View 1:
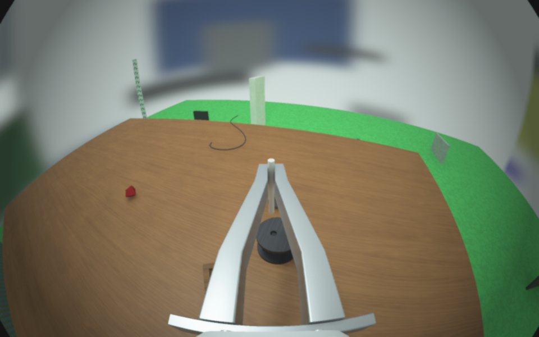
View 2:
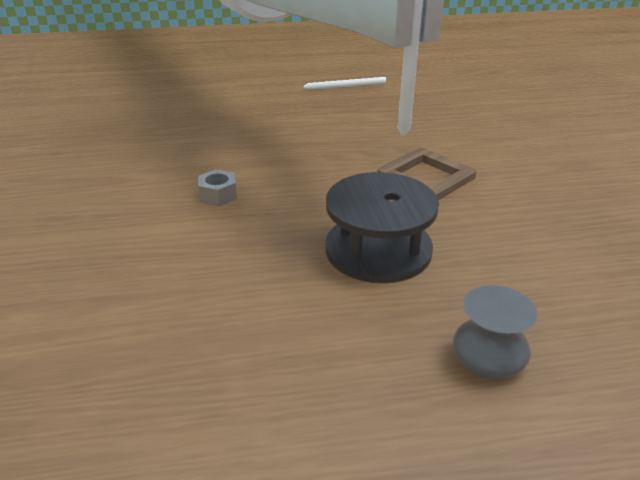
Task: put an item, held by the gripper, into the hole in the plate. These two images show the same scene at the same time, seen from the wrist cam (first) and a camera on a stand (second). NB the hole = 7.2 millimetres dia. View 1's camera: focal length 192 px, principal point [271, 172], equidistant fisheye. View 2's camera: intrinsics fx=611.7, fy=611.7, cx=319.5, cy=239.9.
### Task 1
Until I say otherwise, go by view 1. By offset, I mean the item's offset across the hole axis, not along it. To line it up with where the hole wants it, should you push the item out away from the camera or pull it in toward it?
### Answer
Pull in
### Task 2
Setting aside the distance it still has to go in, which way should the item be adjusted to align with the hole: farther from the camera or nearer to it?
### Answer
Nearer
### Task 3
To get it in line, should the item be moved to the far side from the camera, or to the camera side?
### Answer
To the camera side, 1.4 mm.
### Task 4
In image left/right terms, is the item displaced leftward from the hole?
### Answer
Yes
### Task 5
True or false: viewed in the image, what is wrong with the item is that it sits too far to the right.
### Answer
False
